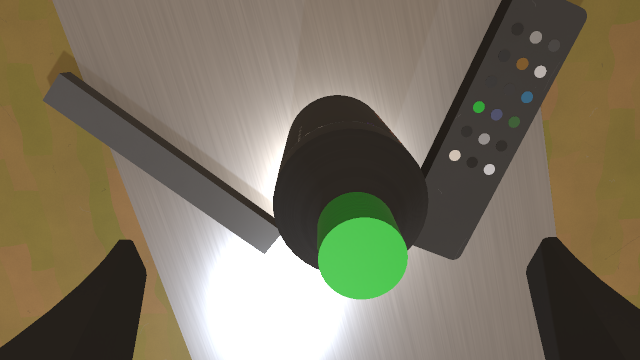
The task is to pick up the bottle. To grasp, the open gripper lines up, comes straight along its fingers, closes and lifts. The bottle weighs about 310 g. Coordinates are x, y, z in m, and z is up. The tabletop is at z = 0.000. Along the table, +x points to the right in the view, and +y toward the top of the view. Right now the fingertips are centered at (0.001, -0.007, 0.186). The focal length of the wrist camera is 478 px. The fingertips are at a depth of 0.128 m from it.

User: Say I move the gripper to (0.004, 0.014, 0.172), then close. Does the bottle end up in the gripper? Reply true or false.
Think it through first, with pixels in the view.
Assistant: Open fingertips: (157, 169) and (530, 168)
Their height above the table: 0.172 m
Way in: clear.
Between the pads: nothing. They close 0.009 m to the side of it.
Answer: false
